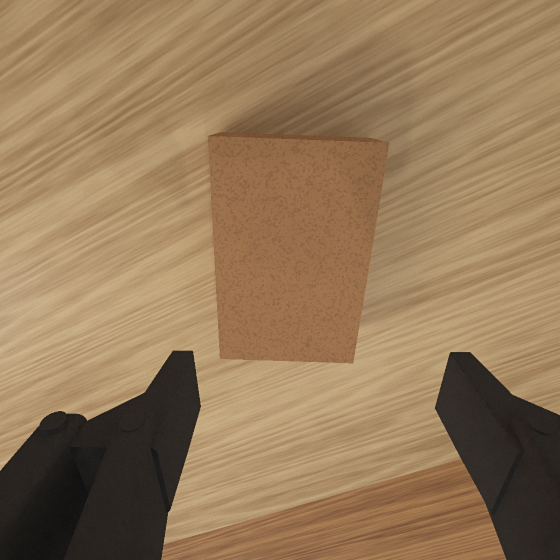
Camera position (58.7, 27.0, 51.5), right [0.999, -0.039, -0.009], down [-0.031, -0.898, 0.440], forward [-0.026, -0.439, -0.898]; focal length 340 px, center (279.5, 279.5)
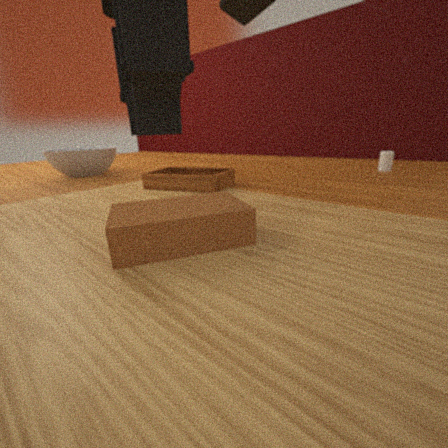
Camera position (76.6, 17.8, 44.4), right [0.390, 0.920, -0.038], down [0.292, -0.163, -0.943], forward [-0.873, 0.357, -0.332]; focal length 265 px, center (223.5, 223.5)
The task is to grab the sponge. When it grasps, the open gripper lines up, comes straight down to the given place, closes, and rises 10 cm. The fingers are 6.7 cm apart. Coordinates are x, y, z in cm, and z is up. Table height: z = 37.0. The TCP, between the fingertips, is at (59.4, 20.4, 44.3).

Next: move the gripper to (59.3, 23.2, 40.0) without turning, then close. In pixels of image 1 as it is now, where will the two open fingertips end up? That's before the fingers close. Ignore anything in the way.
(209, 232) and (399, 233)

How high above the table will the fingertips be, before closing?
3.0 cm

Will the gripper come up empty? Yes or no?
Yes

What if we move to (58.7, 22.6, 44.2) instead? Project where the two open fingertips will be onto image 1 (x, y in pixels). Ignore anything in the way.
(158, 306) and (427, 307)

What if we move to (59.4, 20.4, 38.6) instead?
(227, 286) and (385, 286)

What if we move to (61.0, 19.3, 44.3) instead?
(255, 407) and (489, 409)

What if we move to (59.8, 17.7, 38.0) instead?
(243, 329) and (385, 330)
